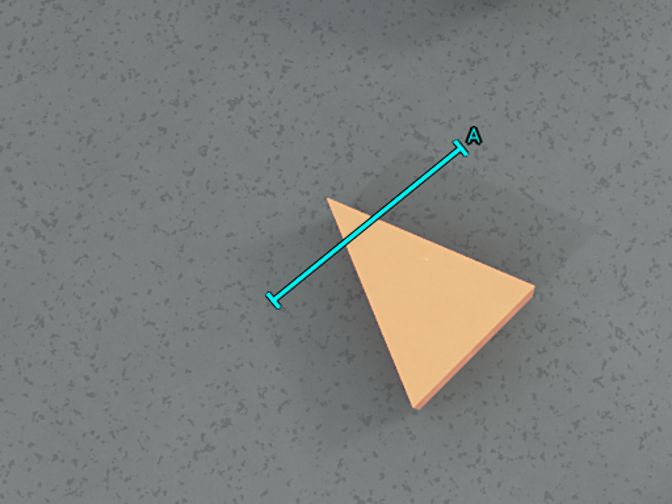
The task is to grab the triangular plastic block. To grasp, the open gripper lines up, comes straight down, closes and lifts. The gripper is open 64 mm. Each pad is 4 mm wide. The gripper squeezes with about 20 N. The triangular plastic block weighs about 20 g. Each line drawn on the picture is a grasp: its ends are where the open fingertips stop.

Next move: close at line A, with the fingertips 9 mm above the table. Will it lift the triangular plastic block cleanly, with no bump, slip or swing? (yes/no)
yes
